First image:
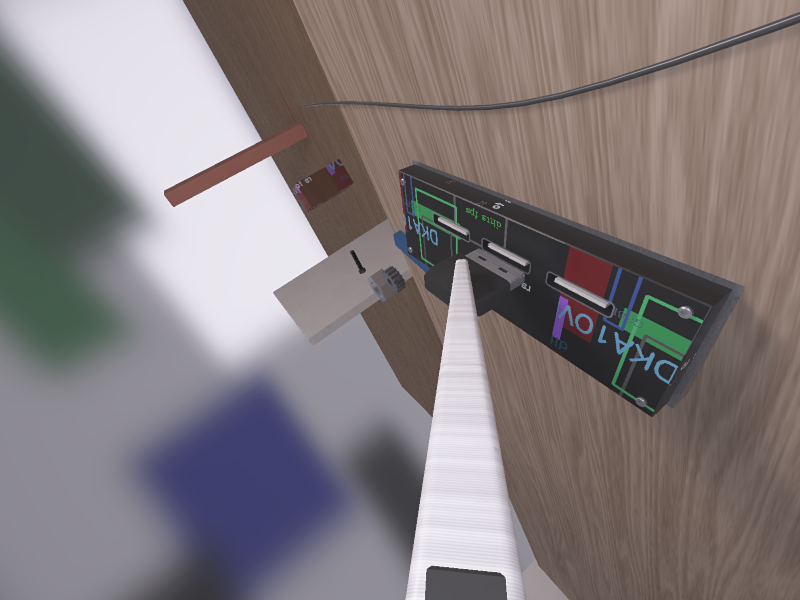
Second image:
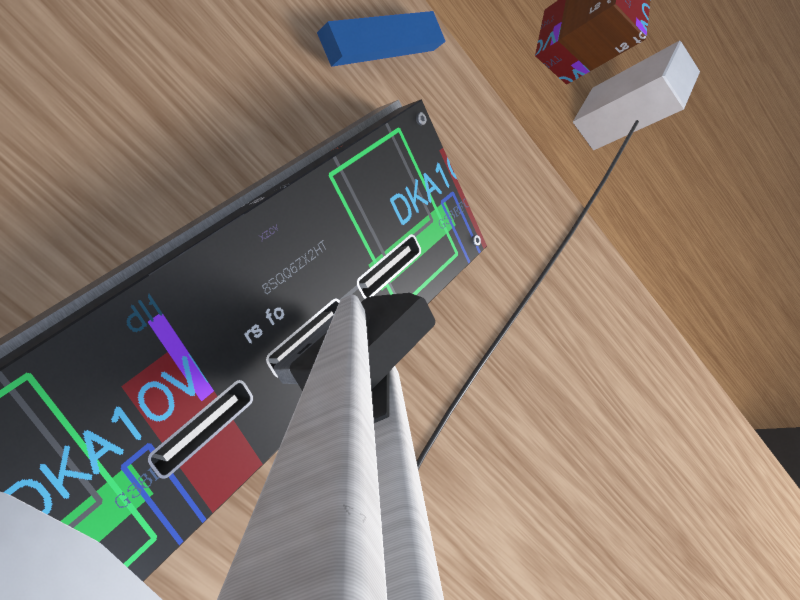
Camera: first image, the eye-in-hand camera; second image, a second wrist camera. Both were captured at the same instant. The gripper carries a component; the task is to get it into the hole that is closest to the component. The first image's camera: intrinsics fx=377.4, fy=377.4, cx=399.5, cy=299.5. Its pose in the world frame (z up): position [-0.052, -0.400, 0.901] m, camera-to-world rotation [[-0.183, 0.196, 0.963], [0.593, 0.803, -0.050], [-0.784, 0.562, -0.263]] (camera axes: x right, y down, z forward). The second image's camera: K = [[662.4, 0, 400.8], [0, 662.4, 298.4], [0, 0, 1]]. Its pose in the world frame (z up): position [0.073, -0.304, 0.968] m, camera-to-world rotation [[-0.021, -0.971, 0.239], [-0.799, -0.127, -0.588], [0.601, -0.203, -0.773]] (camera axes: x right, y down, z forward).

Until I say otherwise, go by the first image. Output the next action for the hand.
Move the component 2.9 mm up in the image and 2.7 mm farther from the camera. Then push it straight in.
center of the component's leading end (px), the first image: [500, 264]
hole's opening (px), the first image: [504, 255]
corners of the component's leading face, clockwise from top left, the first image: [477, 247], [525, 273], [524, 283], [477, 257]
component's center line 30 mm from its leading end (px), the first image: [450, 292]
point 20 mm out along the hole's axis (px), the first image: [473, 272]
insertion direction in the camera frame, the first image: [0.82, -0.44, 0.38]
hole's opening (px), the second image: [308, 336]
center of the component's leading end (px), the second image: [314, 343]
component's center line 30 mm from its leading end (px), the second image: [386, 342]
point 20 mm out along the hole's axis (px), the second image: [352, 335]
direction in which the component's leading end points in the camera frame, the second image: [-0.69, 0.06, 0.72]
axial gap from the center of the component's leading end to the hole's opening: 7.2 mm
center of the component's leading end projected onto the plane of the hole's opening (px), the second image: [299, 344]
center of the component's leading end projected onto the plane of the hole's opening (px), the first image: [511, 258]
